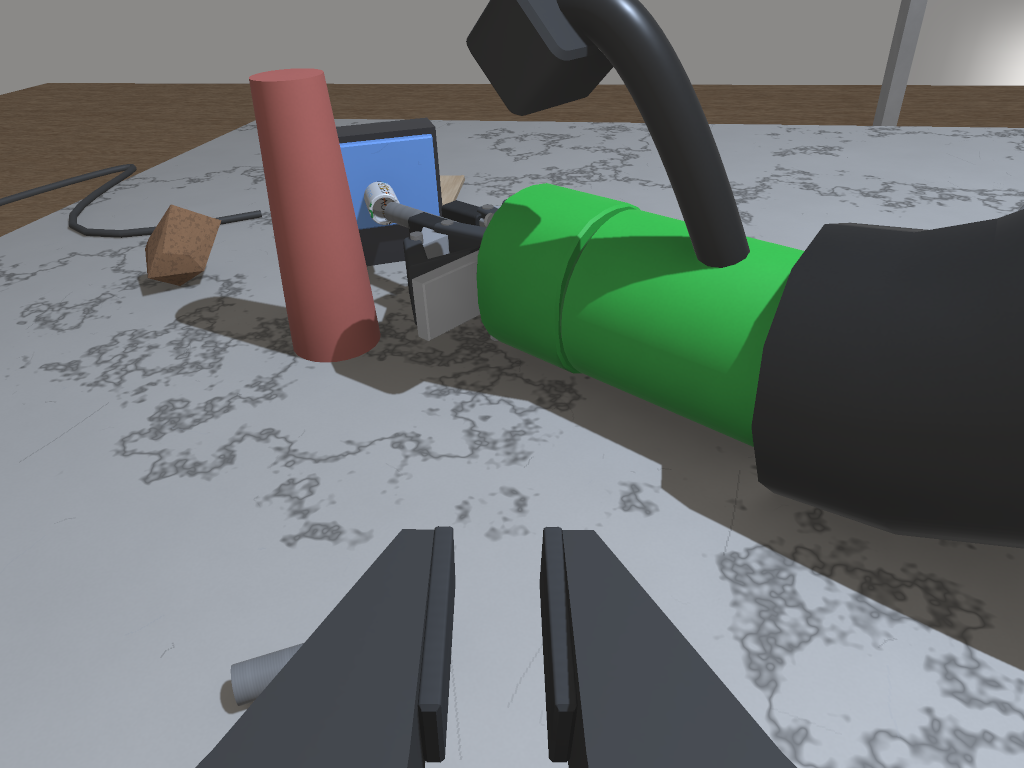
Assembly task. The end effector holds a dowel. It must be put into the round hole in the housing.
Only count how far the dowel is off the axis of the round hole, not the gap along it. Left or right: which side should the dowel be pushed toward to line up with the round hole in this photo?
left

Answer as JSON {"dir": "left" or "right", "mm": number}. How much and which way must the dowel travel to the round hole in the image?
{"dir": "left", "mm": 2}

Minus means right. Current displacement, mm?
-2 mm

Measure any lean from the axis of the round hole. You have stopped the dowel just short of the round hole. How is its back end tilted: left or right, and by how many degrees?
Right, 29°

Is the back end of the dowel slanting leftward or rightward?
It slants rightward.

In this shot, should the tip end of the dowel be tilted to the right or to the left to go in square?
It should be tilted to the right.
